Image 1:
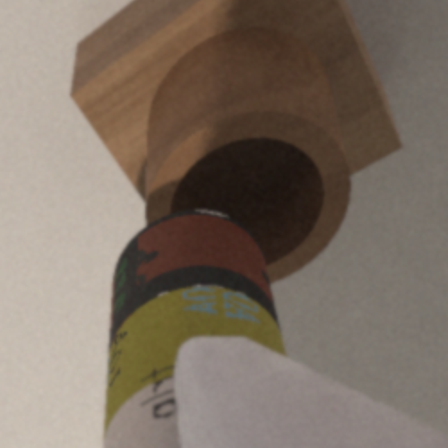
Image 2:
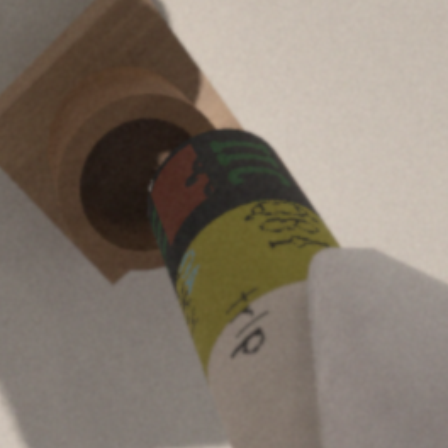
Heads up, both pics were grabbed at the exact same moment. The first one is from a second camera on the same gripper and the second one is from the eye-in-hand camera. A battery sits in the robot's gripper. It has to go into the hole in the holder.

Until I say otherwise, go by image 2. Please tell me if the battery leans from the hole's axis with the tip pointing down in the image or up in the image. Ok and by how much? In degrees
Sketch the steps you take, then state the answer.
Tip at [216, 196]
20 mm back along its center line: [273, 309]
If it were straight, that would be at [275, 271]
The difference has a component of 39.5 px down in the image
At about 11.47 px/mm, that's 39.5 / 11.47 = 3.4 mm
Its back end leans asin(3.4 / 20) = 10° that way, so its tip points up in the image
Answer: 10° up
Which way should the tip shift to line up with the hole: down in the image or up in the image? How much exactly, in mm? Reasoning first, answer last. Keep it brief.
Tip at [216, 196], hole at [145, 187]
Gap along the axis ≈ 10.1 mm
Pushed straight in, it lands at [194, 169]
Its miss has a component of 16.4 px up in the image
Scale that way ≈ 9.04 px/mm
Offset = 16.4 / 9.04 = 1.8 mm
Answer: 1.8 mm down
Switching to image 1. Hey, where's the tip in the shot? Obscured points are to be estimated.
[187, 282]
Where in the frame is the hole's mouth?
[245, 209]
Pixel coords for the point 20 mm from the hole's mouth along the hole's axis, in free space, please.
[258, 341]
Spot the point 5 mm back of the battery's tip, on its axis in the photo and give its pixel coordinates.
[189, 307]
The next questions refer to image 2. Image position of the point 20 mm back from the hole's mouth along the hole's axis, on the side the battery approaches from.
[181, 251]
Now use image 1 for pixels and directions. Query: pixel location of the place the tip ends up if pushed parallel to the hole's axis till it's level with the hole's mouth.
[185, 221]
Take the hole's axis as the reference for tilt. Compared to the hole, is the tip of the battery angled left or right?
Left.
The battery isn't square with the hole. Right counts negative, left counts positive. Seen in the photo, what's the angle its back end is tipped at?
-2°
